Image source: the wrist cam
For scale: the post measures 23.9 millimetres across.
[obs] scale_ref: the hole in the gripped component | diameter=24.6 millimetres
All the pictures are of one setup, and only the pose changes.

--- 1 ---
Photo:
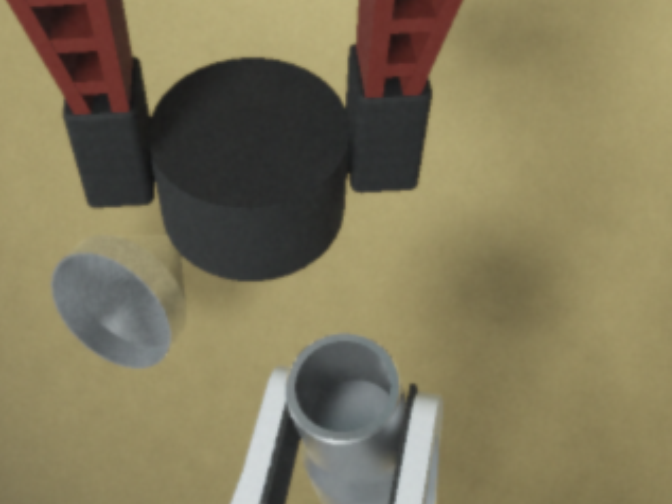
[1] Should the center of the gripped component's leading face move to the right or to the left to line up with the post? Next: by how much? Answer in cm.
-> 0.43 cm right
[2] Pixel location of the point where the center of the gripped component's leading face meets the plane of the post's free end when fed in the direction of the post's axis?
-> (321, 390)

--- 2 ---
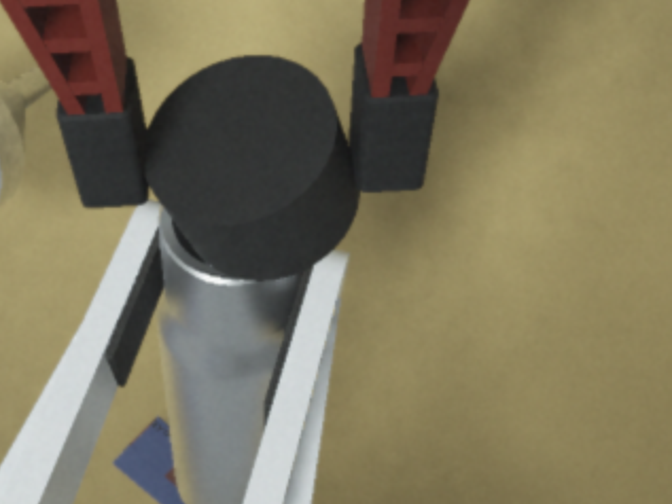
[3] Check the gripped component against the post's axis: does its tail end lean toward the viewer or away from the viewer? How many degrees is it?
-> 7 degrees toward
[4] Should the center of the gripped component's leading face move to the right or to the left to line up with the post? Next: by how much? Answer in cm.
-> 0.54 cm left
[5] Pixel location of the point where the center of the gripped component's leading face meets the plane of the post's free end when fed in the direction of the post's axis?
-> (269, 216)

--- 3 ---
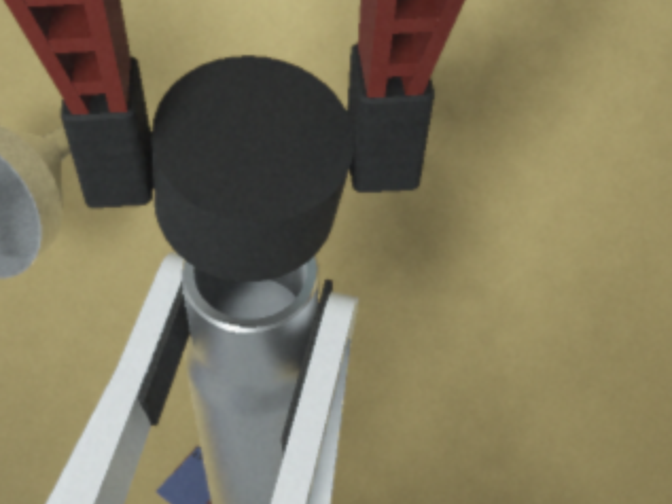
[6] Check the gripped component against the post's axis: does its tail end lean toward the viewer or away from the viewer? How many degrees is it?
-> 7 degrees toward
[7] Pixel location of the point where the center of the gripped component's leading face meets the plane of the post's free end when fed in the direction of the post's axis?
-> (250, 281)

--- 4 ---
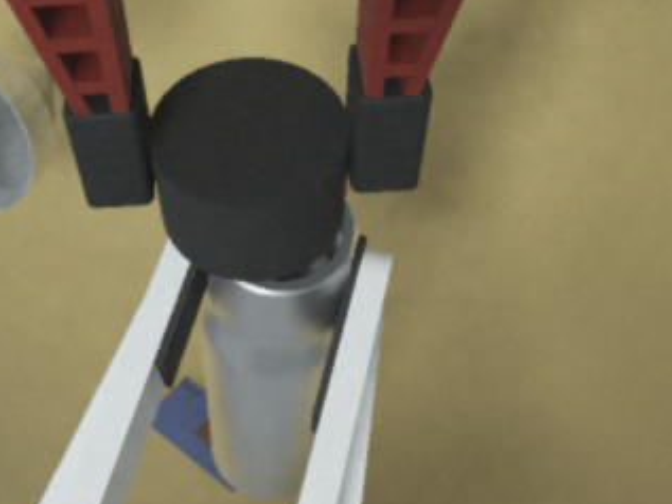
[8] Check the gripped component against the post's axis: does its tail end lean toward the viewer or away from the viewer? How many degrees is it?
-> 5 degrees away
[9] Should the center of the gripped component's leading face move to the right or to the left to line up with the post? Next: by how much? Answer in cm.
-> 0.43 cm right
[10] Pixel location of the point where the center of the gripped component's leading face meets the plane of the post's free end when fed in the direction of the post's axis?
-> (252, 223)

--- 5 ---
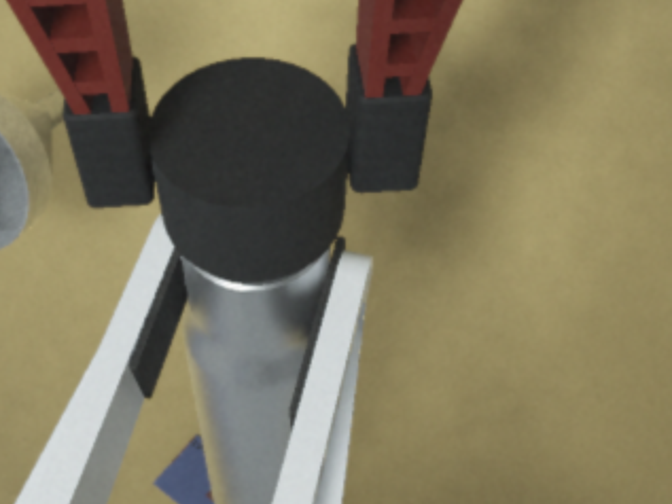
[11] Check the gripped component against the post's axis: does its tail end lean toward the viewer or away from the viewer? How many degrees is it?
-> 0 degrees
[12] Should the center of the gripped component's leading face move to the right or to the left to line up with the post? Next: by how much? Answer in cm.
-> 0.00 cm
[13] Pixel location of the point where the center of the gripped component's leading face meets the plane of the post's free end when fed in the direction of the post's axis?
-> (254, 222)

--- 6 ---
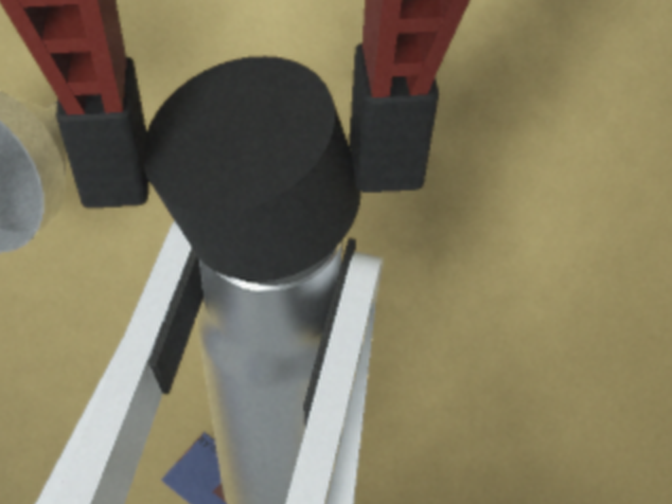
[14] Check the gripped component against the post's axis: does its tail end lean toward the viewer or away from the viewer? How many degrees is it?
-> 1 degree toward
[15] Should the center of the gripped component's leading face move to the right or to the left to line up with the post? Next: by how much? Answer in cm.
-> 0.05 cm left
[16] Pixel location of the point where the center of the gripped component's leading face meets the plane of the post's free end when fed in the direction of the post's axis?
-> (272, 239)
